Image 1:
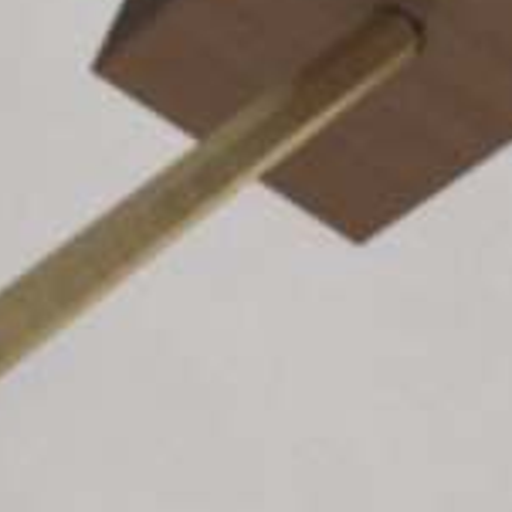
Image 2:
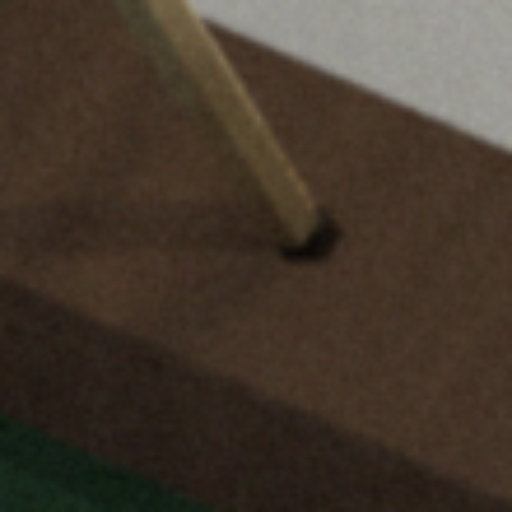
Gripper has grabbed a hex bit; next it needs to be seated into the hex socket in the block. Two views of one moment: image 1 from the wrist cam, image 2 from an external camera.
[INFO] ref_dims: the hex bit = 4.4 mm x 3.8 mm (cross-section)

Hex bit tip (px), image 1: (396, 32)
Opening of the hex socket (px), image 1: (394, 30)
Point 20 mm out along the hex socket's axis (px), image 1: (317, 236)
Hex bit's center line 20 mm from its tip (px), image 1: (240, 150)
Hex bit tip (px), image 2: (288, 220)
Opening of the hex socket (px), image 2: (302, 233)
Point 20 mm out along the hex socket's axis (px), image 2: (318, 41)
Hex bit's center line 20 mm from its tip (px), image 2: (227, 122)
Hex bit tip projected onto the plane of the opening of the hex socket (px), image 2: (287, 229)
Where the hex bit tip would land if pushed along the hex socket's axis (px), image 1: (399, 23)
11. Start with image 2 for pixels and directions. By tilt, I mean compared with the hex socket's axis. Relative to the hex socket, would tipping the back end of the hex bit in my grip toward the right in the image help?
Yes
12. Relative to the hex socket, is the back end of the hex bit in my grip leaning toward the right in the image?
No
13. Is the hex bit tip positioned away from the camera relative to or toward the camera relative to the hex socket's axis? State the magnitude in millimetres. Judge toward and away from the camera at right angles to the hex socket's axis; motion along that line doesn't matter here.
0 mm
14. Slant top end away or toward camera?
away
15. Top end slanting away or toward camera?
toward
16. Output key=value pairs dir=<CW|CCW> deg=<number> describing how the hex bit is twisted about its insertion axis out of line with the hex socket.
dir=CW deg=11
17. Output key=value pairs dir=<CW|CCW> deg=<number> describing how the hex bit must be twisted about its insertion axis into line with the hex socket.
dir=CCW deg=11
